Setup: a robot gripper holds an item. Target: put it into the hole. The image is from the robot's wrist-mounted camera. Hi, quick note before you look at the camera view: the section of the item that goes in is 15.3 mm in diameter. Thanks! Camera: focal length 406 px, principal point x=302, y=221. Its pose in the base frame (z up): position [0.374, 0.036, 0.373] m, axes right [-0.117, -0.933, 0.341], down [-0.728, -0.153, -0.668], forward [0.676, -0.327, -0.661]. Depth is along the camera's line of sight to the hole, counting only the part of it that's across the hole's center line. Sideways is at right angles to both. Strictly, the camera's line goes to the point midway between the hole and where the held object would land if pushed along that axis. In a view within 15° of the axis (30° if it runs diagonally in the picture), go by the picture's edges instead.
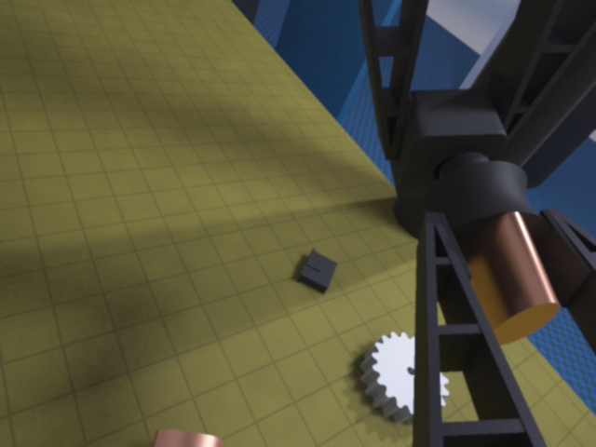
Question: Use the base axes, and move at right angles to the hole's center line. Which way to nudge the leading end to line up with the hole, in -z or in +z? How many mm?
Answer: -z, 4.1 mm
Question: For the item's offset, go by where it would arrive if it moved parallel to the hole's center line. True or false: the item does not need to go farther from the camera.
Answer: False
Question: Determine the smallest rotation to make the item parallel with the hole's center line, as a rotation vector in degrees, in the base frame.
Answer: [0, -2, 1]
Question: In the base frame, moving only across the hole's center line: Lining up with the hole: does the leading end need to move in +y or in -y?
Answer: -y
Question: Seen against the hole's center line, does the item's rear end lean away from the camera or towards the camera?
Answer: towards
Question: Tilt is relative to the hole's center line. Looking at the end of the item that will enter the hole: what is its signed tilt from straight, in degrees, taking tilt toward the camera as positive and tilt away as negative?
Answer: -2°
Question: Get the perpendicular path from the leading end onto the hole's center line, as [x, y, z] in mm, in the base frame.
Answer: [0.8, -1.8, -4.1]
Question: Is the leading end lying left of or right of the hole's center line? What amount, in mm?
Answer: right, 2.0 mm
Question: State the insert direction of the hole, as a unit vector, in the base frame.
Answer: [0.98, 0.00, 0.19]
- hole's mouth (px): x=457, y=169
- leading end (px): x=463, y=167
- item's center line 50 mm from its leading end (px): x=515, y=315
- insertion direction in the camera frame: [-0.05, -0.84, 0.53]
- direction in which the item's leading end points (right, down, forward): [-0.04, -0.82, 0.57]
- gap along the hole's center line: 3.1 mm
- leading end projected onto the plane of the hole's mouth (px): x=460, y=160
